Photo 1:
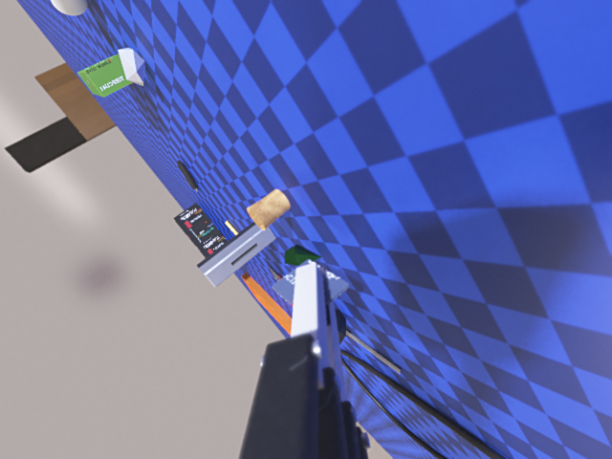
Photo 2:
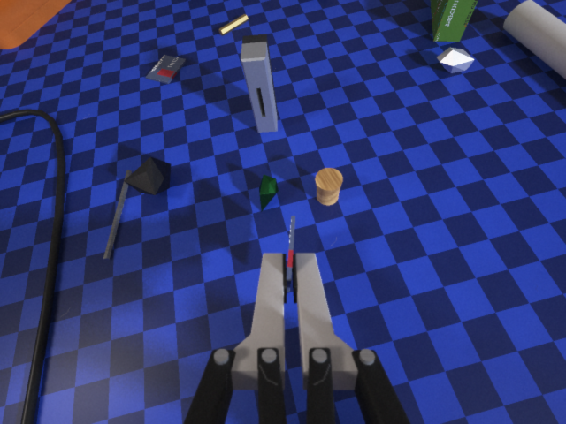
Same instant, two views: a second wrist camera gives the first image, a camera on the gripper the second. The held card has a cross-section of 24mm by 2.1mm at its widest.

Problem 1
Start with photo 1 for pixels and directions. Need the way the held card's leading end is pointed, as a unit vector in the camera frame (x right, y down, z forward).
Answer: [-0.56, -0.27, 0.78]
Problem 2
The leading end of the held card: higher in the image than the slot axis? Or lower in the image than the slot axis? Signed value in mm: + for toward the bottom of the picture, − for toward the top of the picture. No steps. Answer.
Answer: -17.5
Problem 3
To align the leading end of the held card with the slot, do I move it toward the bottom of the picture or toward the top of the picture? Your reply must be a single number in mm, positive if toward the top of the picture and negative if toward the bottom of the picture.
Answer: -17.5
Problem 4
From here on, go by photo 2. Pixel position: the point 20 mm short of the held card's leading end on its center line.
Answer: (289, 262)
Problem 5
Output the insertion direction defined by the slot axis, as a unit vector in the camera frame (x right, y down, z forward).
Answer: [0.01, -0.88, 0.47]
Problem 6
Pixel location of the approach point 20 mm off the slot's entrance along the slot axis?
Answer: (259, 126)
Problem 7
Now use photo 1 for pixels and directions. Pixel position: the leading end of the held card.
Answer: (290, 273)
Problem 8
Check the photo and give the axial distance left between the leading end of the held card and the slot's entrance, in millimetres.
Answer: 89.8
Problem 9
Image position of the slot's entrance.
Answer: (244, 254)
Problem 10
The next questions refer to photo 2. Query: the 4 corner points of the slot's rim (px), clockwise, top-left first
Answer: (255, 88), (260, 88), (265, 116), (261, 117)
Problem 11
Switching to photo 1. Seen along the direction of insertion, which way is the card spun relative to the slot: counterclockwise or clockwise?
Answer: It's spun clockwise.
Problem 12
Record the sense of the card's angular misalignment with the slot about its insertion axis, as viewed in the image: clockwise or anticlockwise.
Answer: clockwise
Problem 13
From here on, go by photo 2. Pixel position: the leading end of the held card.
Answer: (292, 225)
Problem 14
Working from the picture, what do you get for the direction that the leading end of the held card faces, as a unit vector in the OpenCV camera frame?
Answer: [0.08, -0.88, 0.46]
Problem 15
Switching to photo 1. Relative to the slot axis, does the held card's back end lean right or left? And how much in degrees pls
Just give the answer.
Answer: 2° right
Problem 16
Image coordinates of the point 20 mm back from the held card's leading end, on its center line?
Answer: (313, 290)
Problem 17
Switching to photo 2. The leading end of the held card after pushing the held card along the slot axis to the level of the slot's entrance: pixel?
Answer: (290, 102)
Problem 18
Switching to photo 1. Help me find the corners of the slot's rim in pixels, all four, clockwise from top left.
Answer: (230, 263), (256, 242), (258, 245), (233, 266)
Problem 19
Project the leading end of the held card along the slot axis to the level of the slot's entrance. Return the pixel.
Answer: (231, 234)
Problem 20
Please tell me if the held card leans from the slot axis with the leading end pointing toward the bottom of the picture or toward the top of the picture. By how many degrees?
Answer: 4° up
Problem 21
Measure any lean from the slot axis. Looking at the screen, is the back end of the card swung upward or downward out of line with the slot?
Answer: downward
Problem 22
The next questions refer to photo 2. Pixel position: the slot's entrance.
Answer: (261, 103)
